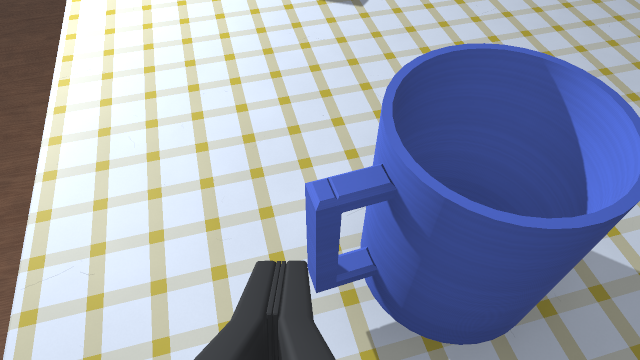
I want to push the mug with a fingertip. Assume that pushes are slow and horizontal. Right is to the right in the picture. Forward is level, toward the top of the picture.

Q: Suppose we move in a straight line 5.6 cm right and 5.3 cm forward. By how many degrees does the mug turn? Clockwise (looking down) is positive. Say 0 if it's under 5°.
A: 21

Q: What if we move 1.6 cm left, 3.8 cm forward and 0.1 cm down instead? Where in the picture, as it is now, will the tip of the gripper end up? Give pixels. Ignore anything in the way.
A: (244, 193)

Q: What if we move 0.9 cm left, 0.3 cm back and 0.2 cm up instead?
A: (250, 300)

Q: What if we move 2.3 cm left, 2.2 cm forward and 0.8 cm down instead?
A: (221, 243)

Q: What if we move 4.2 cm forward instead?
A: (288, 181)

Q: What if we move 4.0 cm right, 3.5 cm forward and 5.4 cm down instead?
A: (383, 270)

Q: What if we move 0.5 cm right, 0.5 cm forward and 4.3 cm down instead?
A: (303, 326)

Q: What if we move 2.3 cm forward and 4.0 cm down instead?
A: (291, 280)

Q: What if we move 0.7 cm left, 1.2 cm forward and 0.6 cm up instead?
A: (260, 248)
